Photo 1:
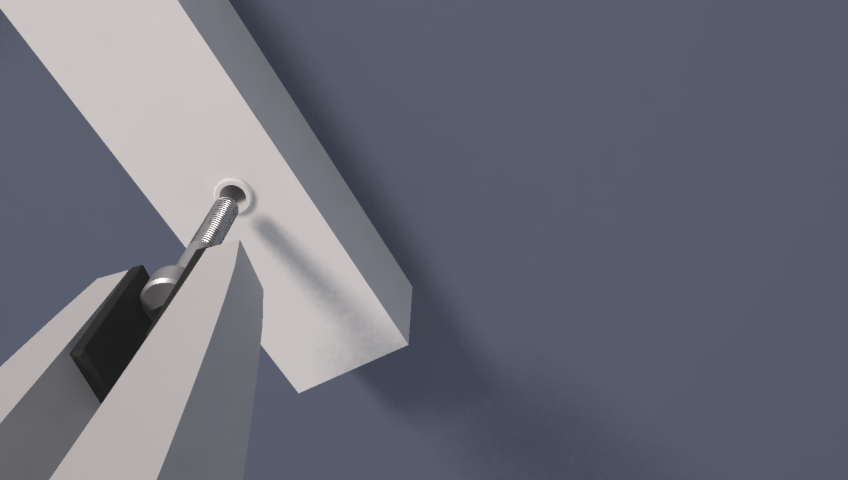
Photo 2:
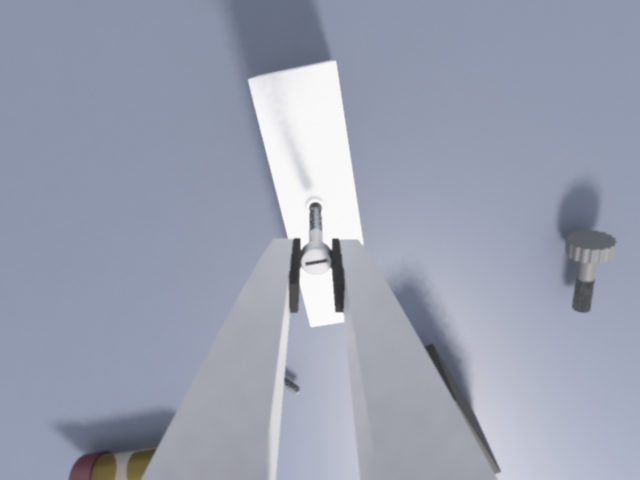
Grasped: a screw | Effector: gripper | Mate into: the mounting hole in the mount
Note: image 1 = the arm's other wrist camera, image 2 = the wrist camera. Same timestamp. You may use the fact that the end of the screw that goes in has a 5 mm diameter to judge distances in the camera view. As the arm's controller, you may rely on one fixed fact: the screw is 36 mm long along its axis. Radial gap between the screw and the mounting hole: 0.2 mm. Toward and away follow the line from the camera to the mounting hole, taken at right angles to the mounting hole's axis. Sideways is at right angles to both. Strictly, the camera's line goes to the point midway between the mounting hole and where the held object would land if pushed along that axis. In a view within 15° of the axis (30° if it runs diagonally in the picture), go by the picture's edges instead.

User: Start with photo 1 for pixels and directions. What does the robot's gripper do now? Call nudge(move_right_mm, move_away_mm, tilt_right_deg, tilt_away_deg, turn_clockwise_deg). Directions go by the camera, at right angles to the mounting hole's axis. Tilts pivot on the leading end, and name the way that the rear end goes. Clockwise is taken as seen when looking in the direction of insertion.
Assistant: nudge(0.0, 0.0, 0, 0, 0)
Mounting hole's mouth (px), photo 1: (232, 197)
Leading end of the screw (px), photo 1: (226, 207)
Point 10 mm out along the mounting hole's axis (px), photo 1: (220, 218)
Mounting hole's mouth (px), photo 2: (315, 208)
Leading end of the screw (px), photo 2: (315, 213)
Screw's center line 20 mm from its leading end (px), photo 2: (315, 237)
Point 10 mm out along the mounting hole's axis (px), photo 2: (315, 218)
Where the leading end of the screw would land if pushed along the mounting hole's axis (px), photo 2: (315, 208)
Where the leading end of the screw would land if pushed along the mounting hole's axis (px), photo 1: (232, 197)
